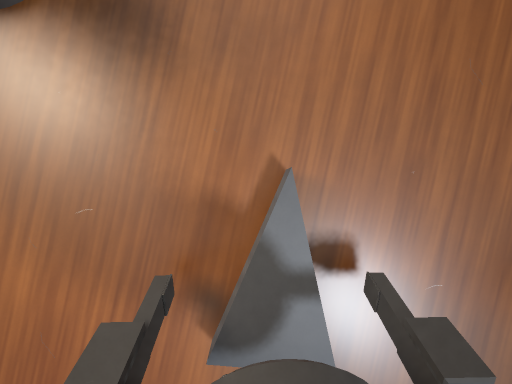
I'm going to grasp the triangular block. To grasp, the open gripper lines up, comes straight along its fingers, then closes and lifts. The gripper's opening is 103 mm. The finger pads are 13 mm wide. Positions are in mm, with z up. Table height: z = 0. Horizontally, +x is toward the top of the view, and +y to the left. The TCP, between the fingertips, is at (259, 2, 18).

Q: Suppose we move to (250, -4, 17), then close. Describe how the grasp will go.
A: It's held firmly, and lifts cleanly.

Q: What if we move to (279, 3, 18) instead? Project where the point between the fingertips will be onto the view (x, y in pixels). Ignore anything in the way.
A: (266, 245)

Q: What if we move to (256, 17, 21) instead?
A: (240, 290)

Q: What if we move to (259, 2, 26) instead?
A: (270, 287)
